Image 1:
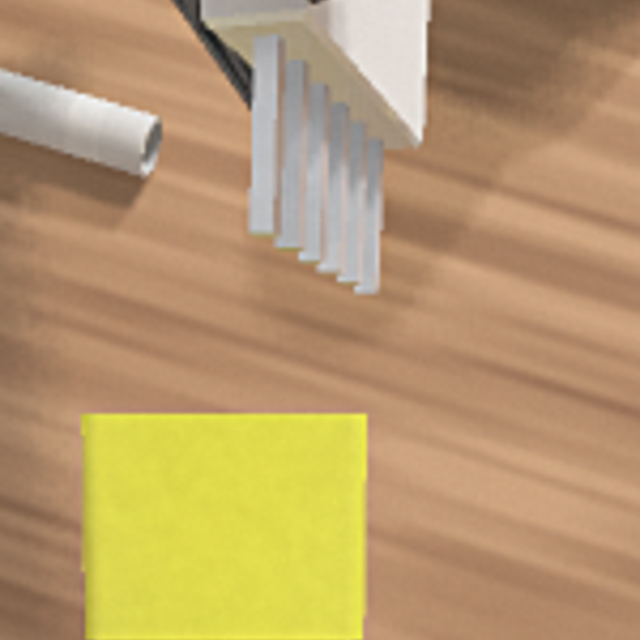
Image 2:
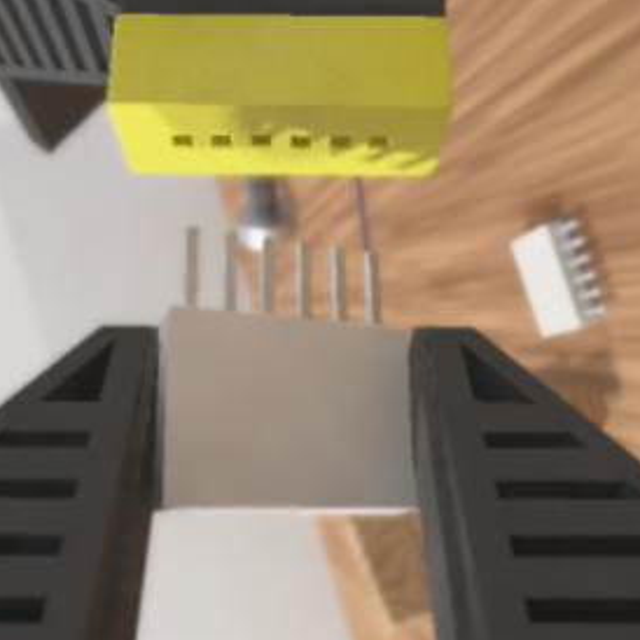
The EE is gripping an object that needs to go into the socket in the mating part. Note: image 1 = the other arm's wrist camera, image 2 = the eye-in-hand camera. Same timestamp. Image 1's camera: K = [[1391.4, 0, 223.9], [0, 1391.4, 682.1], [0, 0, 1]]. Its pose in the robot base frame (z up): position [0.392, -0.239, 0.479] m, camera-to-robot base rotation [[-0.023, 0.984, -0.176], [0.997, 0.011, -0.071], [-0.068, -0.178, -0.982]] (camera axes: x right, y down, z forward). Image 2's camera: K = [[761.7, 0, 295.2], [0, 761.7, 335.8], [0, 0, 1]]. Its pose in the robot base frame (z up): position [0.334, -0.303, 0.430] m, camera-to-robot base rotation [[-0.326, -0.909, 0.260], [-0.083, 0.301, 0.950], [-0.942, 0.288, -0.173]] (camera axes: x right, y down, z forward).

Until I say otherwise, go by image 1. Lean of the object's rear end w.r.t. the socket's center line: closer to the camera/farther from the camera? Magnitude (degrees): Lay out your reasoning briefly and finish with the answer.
Leading end at [322, 267]
10 mm back along its center line: [329, 49]
If it were straight, that would be at [324, 48]
The difference has a component of 1.2 px farther from the camera
At about 6.29 px/mm, that's 1.2 / 6.29 = 0.2 mm
Its rear end leans asin(0.2 / 10) = 1° that way, so its leading end points closer to the camera
Answer: farther, 1°

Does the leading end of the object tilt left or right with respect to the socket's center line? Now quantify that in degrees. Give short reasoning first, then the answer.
Leading end at [322, 267]
10 mm back along its center line: [329, 49]
If it were straight, that would be at [324, 48]
The difference has a component of 4.8 px right
At about 21.21 px/mm, that's 4.8 / 21.21 = 0.2 mm
Its rear end leans asin(0.2 / 10) = 1° that way, so its leading end points left
Answer: left, 1°

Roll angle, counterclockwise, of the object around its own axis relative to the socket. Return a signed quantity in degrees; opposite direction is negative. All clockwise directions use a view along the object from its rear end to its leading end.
-20

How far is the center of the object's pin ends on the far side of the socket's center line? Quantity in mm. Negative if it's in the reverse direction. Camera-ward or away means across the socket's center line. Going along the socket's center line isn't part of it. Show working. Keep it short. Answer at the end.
Image 1: leading end at [322, 267], socket at [224, 423]
Image 2: leading end at [285, 241], socket at [281, 142]
Let g be the gap along the axis, d the offset away from image 1's camera, and s the offset to the right in image 1
s ≈ 4.7 mm
In image 1 it looks 7.4 mm out along the axis: 1.0 g - 0.03 d = 7.4
In image 2 it looks 0.4 mm across the axis (right is positive): 1.0 d - 0.02 s = 0.4
Solving: g = 7.4 mm, d = 0.5 mm
Answer: 0.5

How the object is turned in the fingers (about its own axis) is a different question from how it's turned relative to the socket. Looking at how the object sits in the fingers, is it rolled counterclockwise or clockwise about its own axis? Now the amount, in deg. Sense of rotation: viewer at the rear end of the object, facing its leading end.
clockwise, 20°
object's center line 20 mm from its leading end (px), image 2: [288, 460]
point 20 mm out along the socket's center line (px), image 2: [279, 358]
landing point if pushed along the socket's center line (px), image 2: [285, 169]
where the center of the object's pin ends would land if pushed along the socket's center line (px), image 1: [320, 424]
